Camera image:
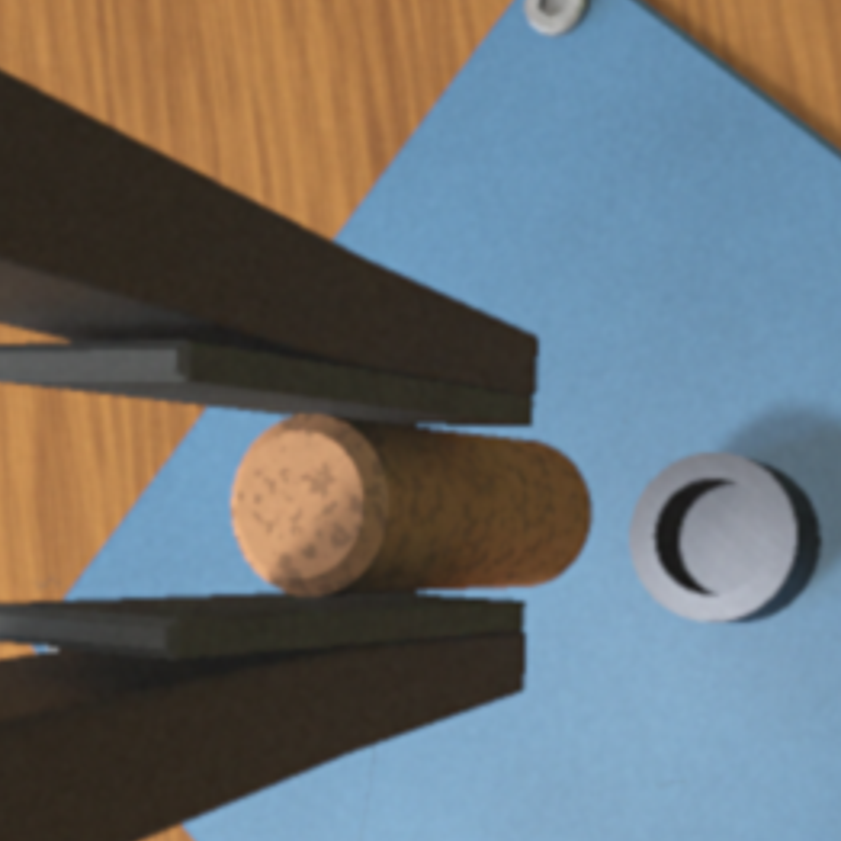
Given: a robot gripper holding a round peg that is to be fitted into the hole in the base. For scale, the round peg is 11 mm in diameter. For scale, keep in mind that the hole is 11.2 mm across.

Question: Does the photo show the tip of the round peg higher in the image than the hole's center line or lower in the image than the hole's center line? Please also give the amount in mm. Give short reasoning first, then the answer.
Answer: Tip at (528, 513), hole at (710, 536)
Gap along the axis ≈ 44.8 mm
Pushed straight in, it lands at (714, 543)
Its miss has a component of 5.9 px toward the bottom of the picture
Scale that way ≈ 10.58 px/mm
Offset = 5.9 / 10.58 = 0.6 mm
Final answer: Lower, 0.6 mm

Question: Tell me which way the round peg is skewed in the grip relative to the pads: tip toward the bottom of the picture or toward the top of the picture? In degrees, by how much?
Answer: 0°

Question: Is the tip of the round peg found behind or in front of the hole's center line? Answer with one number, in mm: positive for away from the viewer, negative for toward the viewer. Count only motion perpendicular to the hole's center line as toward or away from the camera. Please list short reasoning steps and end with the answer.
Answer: Tip at (528, 513), hole at (710, 536)
Gap along the axis ≈ 44.8 mm
Pushed straight in, it lands at (714, 543)
Its miss has a component of 5.3 px toward the viewer
Scale that way ≈ 10.35 px/mm
Offset = 5.3 / 10.35 = 0.5 mm
Final answer: -0.5

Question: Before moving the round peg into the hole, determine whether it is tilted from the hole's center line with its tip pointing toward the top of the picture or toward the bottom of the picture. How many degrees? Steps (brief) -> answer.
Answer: Tip at (528, 513)
30 mm back along its center line: (326, 505)
If it were straight, that would be at (334, 482)
The difference has a component of 23.8 px toward the bottom of the picture
At about 16.41 px/mm, that's 23.8 / 16.41 = 1.5 mm
Its tail end leans asin(1.5 / 30) = 3° that way, so its tip points toward the top of the picture
Final answer: Up, 3°

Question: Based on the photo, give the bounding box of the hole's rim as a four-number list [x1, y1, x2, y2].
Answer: [654, 478, 769, 595]

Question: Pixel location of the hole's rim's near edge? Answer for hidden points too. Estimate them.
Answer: (768, 546)

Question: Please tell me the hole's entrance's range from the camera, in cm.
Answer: 18.5 cm

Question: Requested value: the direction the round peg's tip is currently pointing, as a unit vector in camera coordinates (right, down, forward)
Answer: [0.53, 0.02, 0.85]

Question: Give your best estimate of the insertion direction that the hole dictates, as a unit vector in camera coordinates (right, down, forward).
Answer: [0.52, 0.06, 0.85]

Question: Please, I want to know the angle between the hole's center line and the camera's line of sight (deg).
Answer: 18°
